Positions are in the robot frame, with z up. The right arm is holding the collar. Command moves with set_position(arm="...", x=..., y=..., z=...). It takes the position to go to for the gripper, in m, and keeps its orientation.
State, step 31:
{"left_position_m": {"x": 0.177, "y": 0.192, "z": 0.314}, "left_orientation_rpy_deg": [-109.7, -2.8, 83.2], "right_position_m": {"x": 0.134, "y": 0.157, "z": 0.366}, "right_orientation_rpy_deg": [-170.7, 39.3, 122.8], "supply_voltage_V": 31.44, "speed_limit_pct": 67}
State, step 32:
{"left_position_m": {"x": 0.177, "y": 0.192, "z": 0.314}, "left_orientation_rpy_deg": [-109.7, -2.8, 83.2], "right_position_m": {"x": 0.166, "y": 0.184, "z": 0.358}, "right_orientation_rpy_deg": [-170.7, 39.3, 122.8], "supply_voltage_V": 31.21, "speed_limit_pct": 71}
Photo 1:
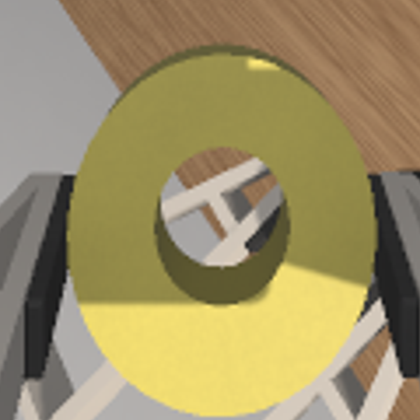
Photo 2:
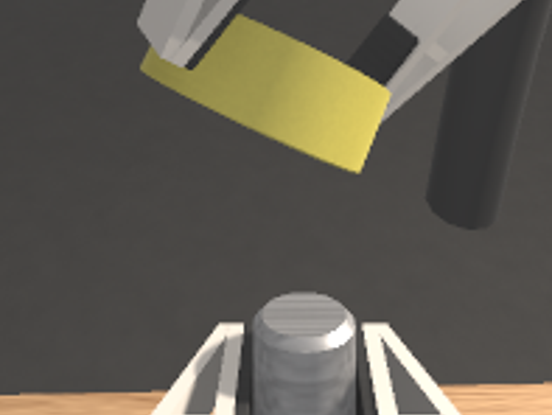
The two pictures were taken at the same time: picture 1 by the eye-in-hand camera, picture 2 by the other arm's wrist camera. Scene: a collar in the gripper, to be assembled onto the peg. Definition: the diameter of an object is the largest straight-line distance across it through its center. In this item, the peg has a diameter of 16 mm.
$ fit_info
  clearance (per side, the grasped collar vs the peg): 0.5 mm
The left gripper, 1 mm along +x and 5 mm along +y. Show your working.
Now at {"x": 0.177, "y": 0.192, "z": 0.314}
Move by {"x": 0.001, "y": 0.005, "z": 0.000}
x: 0.177 + 0.001 = 0.178
y: 0.192 + 0.005 = 0.197
z: 0.314 + 0.000 = 0.314
Answer: set_position(arm="left", x=0.178, y=0.197, z=0.314)
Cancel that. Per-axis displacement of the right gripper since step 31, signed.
{"x": 0.032, "y": 0.027, "z": -0.008}
